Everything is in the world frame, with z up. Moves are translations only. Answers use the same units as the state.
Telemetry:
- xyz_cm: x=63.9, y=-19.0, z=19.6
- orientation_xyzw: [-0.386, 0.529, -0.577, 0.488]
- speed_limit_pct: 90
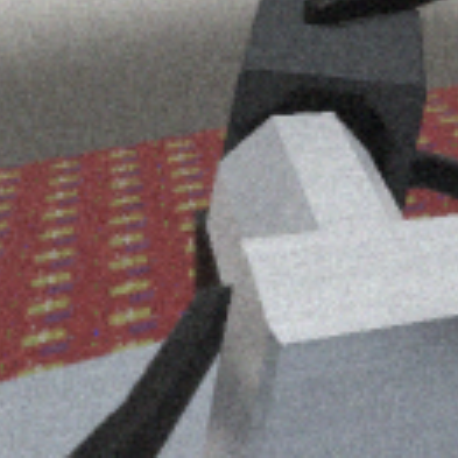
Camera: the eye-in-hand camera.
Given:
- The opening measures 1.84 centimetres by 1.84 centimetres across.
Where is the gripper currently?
x=63.9, y=-19.0, z=19.6
